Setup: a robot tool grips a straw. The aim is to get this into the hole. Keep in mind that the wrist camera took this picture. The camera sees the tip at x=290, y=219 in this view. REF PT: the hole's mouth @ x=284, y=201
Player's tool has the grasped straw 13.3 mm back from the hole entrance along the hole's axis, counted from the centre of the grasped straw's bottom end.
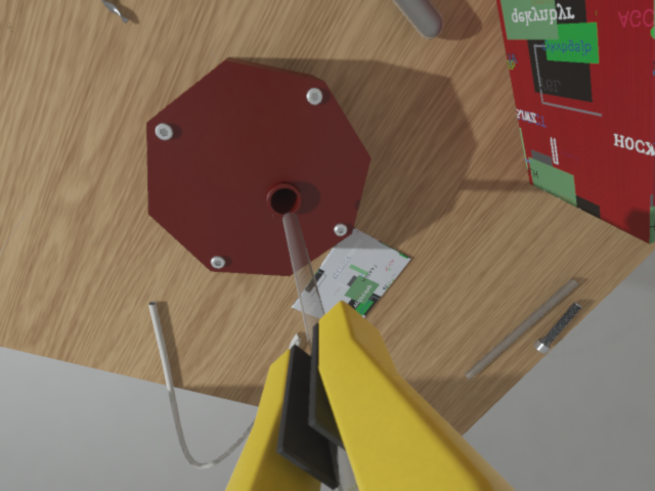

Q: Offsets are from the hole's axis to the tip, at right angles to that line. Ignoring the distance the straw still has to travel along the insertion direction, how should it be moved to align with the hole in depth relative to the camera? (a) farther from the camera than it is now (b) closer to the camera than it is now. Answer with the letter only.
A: b
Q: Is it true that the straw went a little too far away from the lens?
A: Yes
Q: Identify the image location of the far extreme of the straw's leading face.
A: x=291, y=225
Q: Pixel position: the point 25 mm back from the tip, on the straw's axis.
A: x=296, y=244
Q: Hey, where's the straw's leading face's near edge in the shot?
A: x=288, y=212
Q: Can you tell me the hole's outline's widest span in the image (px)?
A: 28 px
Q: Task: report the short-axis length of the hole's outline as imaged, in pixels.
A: 26 px
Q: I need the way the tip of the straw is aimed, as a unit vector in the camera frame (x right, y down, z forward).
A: [-0.19, -0.48, 0.86]
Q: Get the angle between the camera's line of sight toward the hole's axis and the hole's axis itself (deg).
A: 22.5°
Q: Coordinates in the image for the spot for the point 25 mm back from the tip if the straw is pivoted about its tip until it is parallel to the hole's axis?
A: x=296, y=244
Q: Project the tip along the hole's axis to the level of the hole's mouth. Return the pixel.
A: x=287, y=208
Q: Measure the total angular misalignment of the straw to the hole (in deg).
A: 0.2°
